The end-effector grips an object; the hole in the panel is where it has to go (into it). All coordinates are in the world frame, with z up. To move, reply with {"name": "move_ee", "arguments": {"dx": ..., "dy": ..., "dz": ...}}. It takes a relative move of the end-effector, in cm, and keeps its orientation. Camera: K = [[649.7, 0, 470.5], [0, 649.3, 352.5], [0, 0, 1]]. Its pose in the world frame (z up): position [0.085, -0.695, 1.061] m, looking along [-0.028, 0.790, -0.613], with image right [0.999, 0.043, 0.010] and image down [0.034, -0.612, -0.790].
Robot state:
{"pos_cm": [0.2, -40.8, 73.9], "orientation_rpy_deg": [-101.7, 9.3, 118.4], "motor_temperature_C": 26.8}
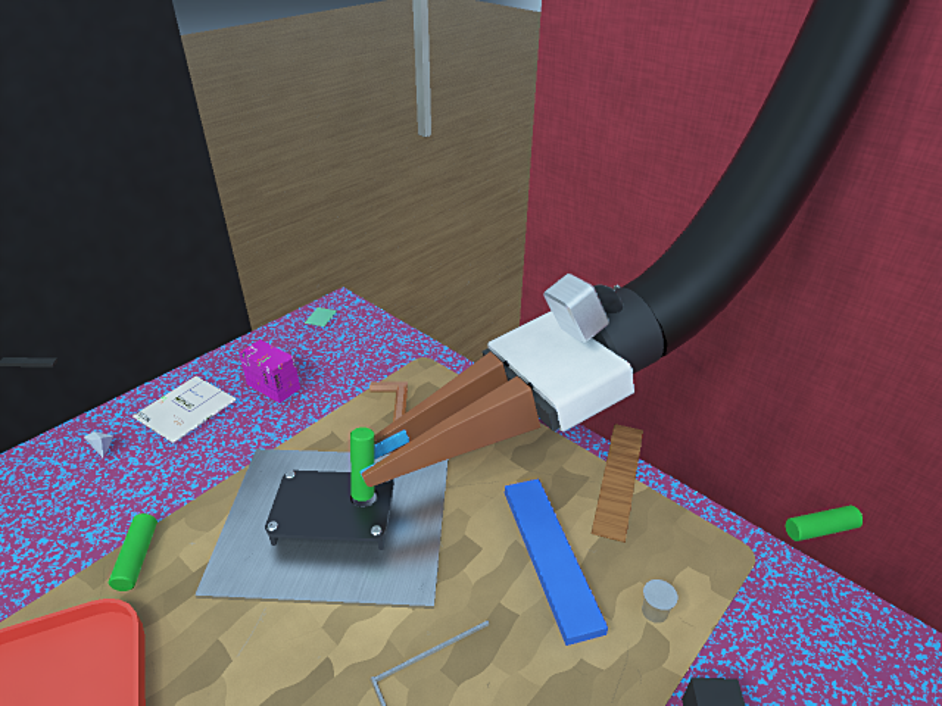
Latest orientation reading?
[-101.7, 9.3, 118.4]
